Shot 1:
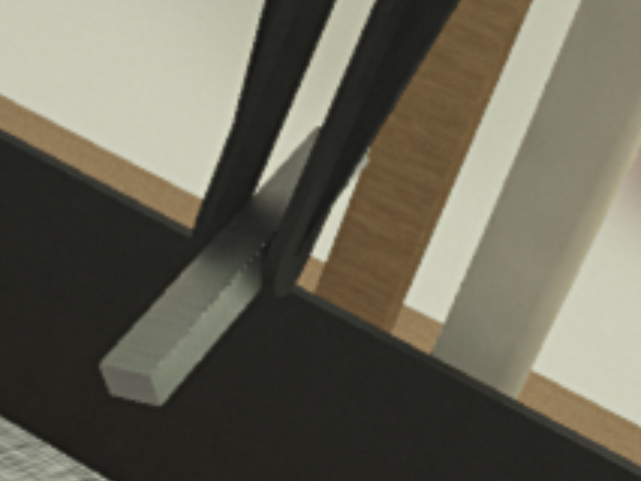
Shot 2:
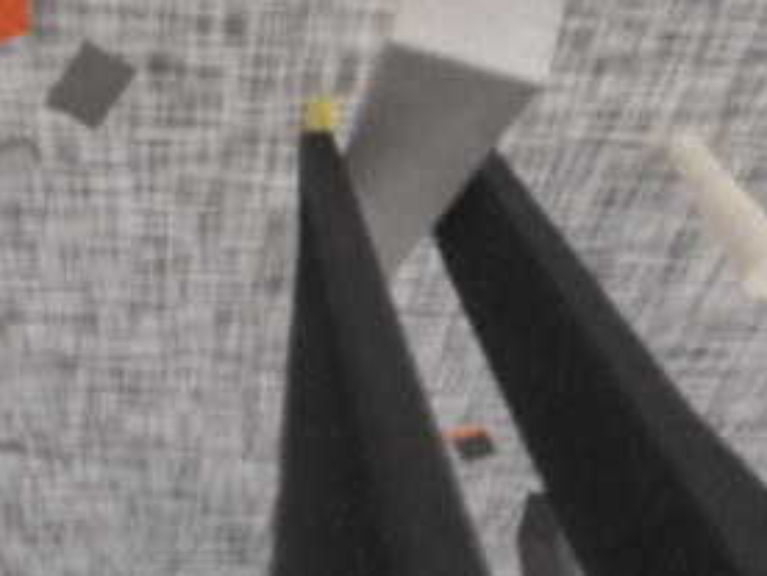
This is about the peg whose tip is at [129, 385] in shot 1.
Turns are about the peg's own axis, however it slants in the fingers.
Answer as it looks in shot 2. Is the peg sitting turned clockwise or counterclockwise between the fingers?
Clockwise

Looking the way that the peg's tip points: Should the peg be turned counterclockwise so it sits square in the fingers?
Yes

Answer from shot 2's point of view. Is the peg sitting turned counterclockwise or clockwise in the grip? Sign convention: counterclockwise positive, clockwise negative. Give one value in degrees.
-21

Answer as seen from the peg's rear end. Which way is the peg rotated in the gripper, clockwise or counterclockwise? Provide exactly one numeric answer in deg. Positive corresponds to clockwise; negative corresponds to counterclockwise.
21
